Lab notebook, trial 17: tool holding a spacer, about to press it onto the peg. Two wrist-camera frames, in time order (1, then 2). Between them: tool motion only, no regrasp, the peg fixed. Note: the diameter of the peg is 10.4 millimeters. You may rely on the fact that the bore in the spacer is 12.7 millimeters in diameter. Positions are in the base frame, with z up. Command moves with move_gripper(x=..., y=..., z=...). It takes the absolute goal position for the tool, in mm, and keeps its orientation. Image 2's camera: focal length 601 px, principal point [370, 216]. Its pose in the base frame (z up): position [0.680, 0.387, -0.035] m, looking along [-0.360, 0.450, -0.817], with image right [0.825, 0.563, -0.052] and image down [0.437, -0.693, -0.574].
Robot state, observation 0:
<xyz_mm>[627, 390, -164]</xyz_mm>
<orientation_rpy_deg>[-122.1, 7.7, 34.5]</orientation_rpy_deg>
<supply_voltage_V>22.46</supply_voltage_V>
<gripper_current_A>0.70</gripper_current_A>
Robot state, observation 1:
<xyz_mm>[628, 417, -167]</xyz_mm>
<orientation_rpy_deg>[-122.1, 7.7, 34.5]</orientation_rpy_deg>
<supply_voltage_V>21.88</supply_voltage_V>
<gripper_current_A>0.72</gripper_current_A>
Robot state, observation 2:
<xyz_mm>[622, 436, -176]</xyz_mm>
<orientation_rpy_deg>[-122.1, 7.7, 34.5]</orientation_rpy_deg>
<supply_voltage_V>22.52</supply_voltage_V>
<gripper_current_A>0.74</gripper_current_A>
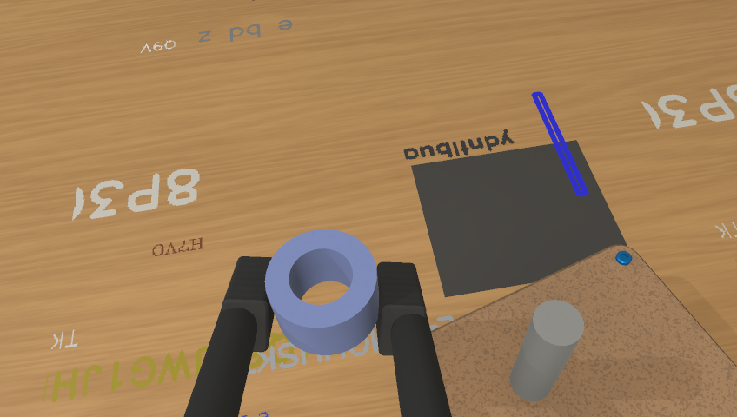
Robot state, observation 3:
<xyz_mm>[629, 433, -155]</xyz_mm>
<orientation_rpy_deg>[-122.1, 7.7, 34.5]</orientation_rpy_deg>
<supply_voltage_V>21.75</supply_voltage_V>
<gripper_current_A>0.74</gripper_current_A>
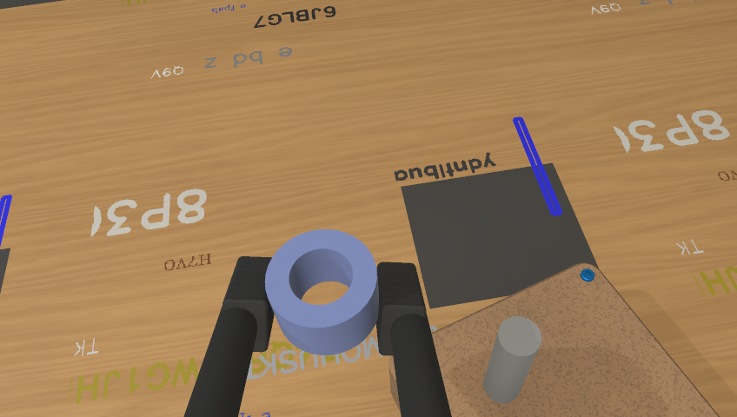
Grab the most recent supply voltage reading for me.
21.75 V
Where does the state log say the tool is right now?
[629, 433, -155]
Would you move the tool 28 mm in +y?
move_gripper(x=629, y=461, z=-155)
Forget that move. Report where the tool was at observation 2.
[622, 436, -176]
